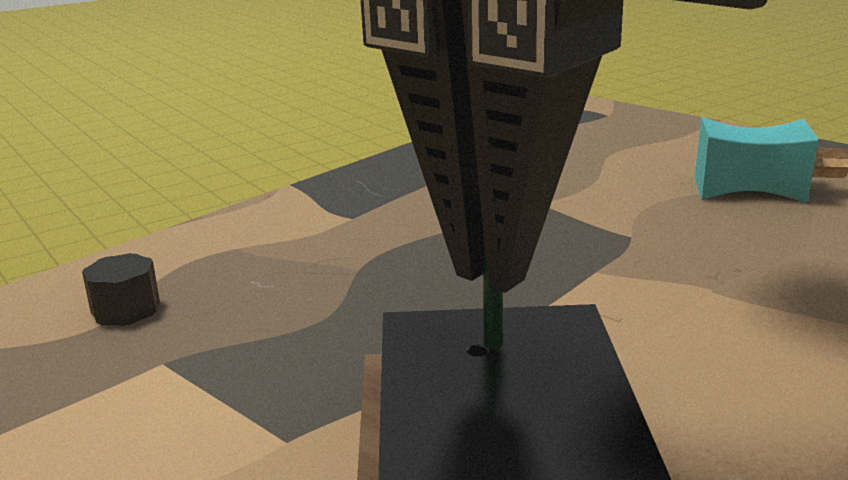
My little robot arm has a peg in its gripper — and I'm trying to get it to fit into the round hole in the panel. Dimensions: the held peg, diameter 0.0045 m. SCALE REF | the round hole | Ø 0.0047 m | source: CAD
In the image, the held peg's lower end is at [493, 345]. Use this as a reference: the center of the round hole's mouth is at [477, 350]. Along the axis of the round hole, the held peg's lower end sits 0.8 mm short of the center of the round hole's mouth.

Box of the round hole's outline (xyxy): [467, 345, 488, 356]
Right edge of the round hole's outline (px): [488, 350]
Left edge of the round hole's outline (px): [467, 350]
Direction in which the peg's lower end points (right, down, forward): [0.04, 0.90, 0.43]
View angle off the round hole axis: 59°
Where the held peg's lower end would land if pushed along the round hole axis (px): [493, 348]
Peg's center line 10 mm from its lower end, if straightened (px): [493, 307]
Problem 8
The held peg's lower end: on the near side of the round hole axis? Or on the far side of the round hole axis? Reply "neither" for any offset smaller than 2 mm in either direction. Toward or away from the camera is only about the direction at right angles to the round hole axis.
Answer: neither
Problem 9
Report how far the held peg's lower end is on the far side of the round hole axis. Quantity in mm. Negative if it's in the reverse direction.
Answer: +0.8
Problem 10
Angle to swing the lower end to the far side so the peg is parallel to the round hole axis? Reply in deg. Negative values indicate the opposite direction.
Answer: -2
